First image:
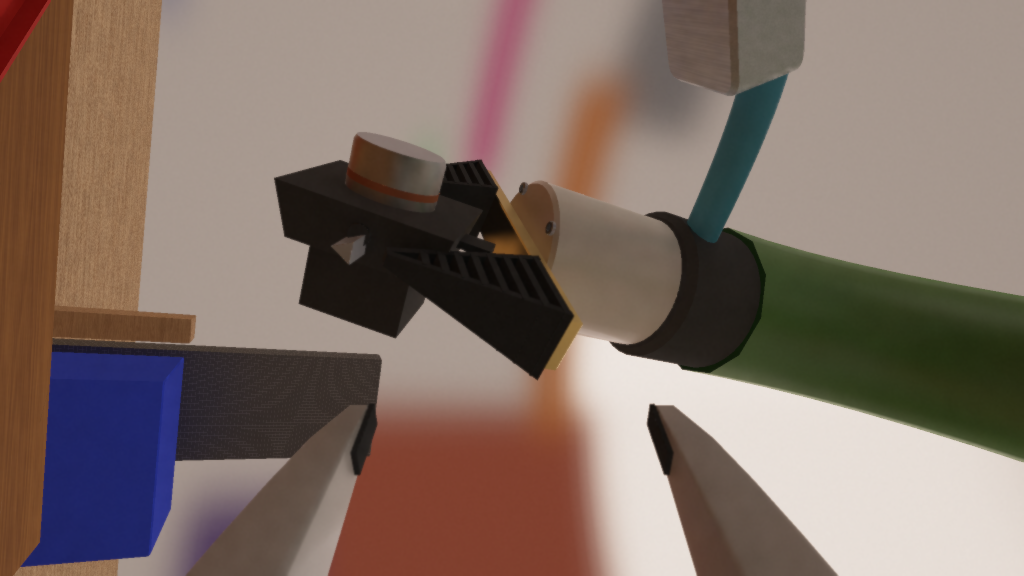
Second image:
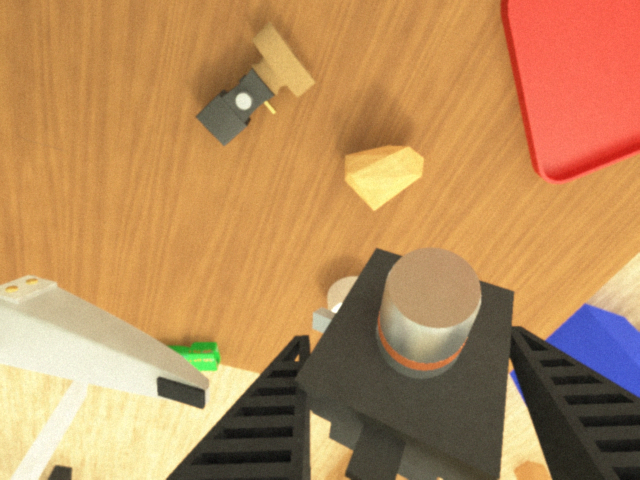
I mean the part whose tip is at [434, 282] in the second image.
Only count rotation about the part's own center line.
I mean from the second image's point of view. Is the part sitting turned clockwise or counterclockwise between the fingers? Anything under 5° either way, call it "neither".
Clockwise
